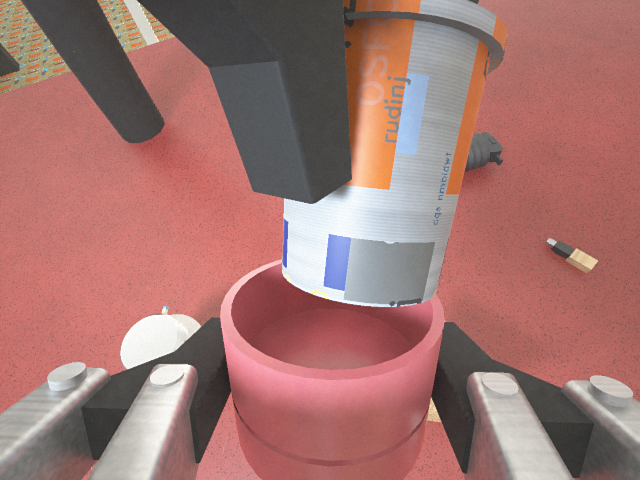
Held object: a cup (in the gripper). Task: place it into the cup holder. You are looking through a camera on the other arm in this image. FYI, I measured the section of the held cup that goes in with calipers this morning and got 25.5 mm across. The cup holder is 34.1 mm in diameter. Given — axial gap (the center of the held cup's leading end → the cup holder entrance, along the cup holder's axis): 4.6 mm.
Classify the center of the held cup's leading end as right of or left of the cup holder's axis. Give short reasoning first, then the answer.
Leading end at [357, 274], cup holder at [331, 297]
Gap along the axis ≈ 4.6 mm
Pushed straight in, it lands at [356, 297]
Its miss has a component of 25.3 px right
Scale that way ≈ 5.73 px/mm
Offset = 25.3 / 5.73 = 4.4 mm
Answer: right

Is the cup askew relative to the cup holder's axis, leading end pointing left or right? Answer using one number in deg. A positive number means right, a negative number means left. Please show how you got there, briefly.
Leading end at [357, 274]
30 mm back along its center line: [382, 81]
If it were straight, that would be at [366, 74]
The difference has a component of 18.4 px right
At about 7.22 px/mm, that's 18.4 / 7.22 = 2.5 mm
Its back end leans asin(2.5 / 30) = 5° that way, so its leading end points left
Answer: -5

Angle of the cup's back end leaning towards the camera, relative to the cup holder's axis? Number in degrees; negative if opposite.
-10
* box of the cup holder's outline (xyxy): [231, 256, 432, 369]
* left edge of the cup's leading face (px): [283, 265]
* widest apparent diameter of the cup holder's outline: 201 px
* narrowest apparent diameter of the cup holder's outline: 112 px
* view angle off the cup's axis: 72°
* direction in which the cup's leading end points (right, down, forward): [-0.09, 0.97, 0.23]
